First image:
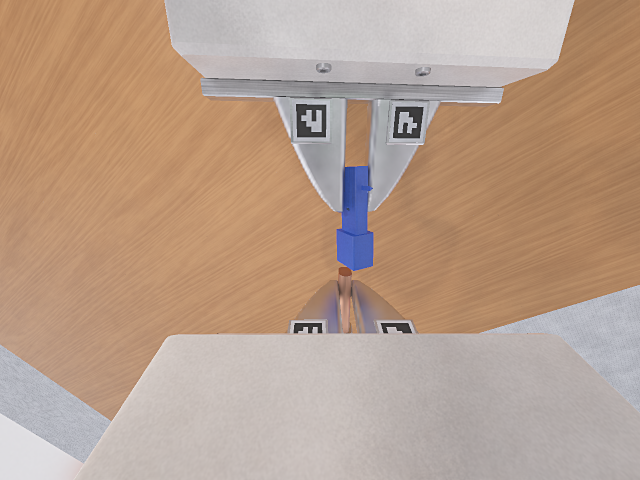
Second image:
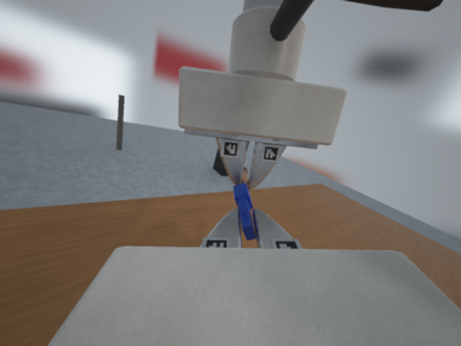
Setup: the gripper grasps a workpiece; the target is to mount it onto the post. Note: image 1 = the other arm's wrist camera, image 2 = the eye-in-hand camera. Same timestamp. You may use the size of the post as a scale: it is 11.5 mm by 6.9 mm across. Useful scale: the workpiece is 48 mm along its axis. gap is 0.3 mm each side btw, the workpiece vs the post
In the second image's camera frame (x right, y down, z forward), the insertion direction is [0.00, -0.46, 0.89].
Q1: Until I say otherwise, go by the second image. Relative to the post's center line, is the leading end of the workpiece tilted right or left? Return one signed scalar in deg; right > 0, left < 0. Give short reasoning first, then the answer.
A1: Leading end at (241, 191)
30 mm back along its center line: (245, 214)
If it were straight, that would be at (244, 213)
The difference has a component of 1.6 px right
At about 1.31 px/mm, that's 1.6 / 1.31 = 1.2 mm
Its back end leans asin(1.2 / 30) = 2° that way, so its leading end points left
=> -2

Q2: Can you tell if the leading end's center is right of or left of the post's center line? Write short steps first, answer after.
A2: Leading end at (241, 191), post at (245, 190)
Gap along the axis ≈ 6.1 mm
Pushed straight on, it lands at (241, 187)
Its miss has a component of 3.7 px left
Scale that way ≈ 1.05 px/mm
Offset = 3.7 / 1.05 = 3.5 mm
=> Left

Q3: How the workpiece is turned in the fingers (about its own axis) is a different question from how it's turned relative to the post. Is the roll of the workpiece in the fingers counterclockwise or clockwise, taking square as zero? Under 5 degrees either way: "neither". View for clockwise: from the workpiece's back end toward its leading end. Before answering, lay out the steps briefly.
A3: Across its leading end, its midline runs from (235, 193) to (248, 189)
Square in the fingers, that would run from (235, 191) to (248, 191)
So it's rolled about 20° counterclockwise
=> Counterclockwise

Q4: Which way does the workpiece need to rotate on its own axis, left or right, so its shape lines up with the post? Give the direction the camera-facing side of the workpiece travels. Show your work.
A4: Across its leading end, its midline runs from (235, 193) to (248, 189)
Matched to the post, that would run from (235, 190) to (248, 191)
So it's rolled about 25° left
=> Right

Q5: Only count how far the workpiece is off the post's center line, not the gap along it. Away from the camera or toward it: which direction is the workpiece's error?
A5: Toward the camera.

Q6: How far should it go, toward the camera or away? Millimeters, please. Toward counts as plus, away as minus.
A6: -3.9 mm

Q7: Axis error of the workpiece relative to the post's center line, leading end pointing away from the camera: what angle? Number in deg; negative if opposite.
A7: -3

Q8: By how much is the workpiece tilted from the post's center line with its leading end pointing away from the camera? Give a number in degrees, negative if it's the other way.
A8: -3
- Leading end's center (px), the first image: (354, 263)
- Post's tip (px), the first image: (345, 271)
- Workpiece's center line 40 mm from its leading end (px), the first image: (353, 184)
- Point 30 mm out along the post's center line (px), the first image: (347, 217)
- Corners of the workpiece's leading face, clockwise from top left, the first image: (336, 260), (355, 256), (373, 266), (353, 271)
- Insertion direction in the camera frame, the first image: [0.00, 0.95, 0.33]
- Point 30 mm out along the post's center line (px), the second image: (248, 211)
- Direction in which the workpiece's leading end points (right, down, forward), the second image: [-0.05, -0.50, 0.87]
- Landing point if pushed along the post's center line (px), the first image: (353, 273)

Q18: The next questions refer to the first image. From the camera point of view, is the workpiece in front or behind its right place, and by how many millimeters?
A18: In front, 2.2 mm

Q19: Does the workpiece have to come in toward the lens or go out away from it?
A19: out

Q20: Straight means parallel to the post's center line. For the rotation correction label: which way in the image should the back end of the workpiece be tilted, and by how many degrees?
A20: Right, 3°
